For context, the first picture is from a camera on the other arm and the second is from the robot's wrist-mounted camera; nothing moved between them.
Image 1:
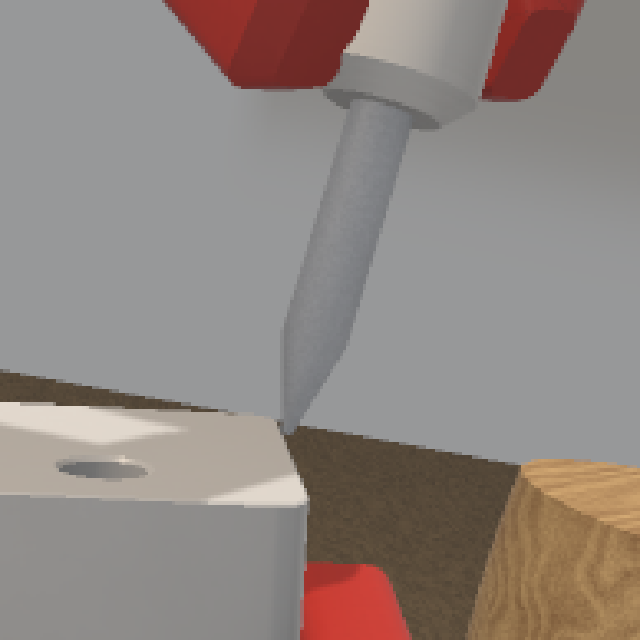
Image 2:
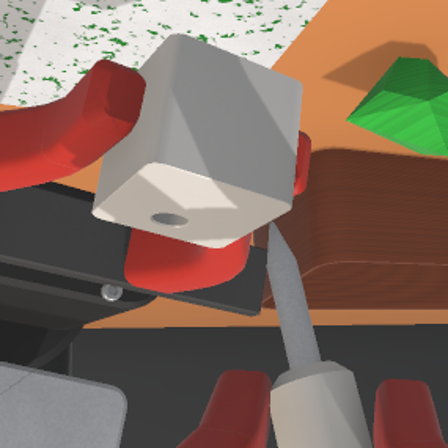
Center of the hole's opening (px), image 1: [104, 467]
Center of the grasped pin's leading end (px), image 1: [285, 434]
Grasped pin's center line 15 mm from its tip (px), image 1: [348, 222]
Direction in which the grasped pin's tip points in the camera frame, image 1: [-0.30, 0.94, -0.14]
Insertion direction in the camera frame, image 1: [-0.05, 1.00, 0.04]
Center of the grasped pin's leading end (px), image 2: [271, 222]
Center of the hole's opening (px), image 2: [170, 220]
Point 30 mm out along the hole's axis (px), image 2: [138, 420]
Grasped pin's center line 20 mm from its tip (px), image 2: [301, 349]
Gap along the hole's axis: 0.03 cm
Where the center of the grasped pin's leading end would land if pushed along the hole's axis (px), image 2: [271, 221]
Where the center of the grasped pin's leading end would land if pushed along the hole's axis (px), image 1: [285, 438]

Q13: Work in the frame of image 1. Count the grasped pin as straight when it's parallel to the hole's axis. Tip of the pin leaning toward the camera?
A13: Yes

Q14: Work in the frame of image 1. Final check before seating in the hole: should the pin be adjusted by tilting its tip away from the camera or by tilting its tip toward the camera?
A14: It should be adjusted by tilting its tip 11° away from the camera.

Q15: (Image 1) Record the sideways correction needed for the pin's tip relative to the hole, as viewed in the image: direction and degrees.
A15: Right, 14°

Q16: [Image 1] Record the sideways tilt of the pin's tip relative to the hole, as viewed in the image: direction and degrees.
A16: Left, 14°

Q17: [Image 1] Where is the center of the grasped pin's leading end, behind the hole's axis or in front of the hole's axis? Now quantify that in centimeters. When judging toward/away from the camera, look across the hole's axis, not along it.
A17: Behind, 1.12 cm

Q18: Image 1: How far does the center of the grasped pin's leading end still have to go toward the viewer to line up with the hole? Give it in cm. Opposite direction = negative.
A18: 1.12

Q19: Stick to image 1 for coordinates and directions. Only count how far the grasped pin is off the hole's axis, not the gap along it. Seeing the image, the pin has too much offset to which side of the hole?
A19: The right

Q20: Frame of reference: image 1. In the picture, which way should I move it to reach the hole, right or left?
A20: left

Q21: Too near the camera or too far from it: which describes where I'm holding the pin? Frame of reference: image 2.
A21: Too near the camera.

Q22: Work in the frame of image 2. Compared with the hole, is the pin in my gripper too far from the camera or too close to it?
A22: It's too close to the camera.
